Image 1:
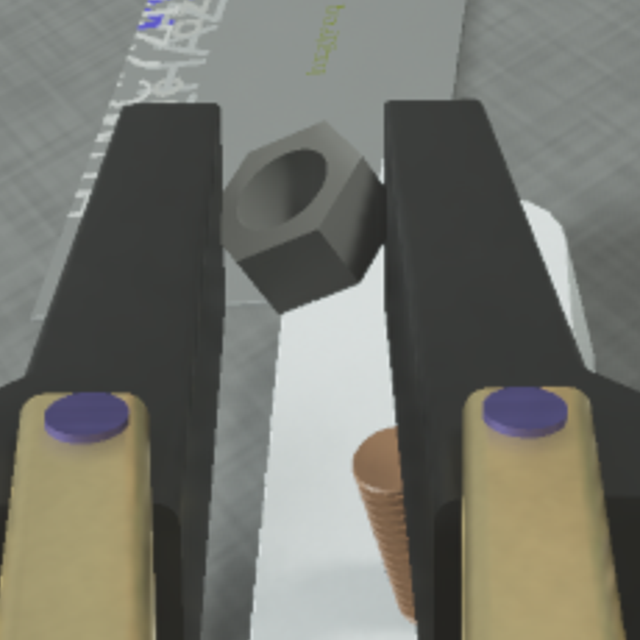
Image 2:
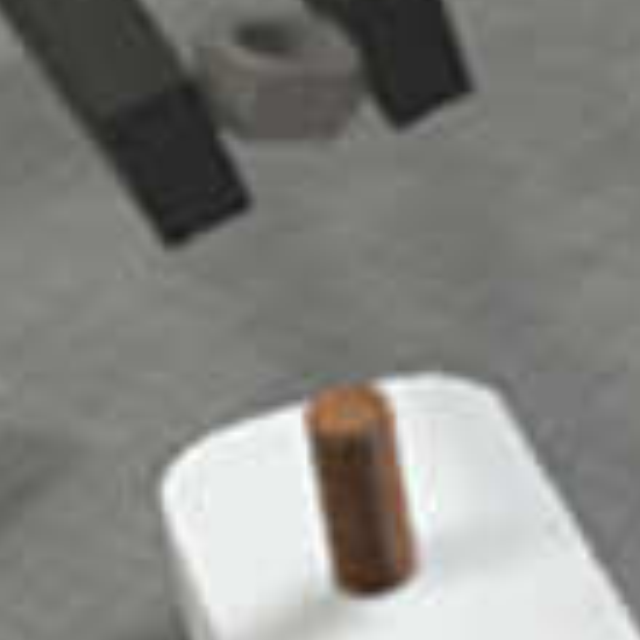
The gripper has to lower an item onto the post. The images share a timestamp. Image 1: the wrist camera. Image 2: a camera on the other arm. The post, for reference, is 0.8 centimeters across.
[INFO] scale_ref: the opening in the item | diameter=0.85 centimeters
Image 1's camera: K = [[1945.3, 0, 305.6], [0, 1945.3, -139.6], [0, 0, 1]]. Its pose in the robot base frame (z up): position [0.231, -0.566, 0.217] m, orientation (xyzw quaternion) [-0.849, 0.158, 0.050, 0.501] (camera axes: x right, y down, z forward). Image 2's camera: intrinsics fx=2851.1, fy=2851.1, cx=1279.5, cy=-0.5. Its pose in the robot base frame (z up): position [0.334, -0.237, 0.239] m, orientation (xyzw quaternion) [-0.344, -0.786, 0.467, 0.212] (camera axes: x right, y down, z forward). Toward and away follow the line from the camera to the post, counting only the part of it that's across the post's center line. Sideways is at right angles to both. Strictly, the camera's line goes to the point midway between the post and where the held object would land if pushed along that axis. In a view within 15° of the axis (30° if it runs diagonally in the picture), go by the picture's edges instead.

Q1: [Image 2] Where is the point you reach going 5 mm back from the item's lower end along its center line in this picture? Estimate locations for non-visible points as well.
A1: x=282, y=60
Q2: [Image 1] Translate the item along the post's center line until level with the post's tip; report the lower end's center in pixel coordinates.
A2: x=403, y=489
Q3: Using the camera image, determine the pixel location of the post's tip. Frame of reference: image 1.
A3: x=392, y=457
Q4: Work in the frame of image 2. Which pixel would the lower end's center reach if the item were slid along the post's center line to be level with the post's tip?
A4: x=323, y=389
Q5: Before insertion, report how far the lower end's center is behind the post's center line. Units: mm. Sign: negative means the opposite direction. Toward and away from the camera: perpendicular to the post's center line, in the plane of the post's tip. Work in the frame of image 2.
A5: 3.6
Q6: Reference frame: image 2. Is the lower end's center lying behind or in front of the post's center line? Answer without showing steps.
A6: Behind
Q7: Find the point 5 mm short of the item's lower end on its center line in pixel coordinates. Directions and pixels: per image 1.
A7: x=293, y=204
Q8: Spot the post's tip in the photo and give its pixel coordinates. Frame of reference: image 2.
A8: x=347, y=407
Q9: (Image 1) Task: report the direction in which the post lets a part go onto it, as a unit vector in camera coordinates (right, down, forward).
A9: [0.24, 0.84, 0.49]
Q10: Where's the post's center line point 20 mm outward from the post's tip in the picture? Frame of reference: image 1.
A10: x=340, y=296
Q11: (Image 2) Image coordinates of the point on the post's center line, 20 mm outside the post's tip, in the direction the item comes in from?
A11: x=314, y=221
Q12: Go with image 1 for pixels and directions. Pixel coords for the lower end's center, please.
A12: x=324, y=244
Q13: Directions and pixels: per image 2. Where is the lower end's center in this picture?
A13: x=274, y=113
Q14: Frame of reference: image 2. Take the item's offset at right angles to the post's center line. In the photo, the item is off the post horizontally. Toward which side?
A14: The left side
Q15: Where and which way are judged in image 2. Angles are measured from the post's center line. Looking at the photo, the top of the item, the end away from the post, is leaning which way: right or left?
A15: right
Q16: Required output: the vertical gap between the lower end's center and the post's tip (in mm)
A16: 29.3
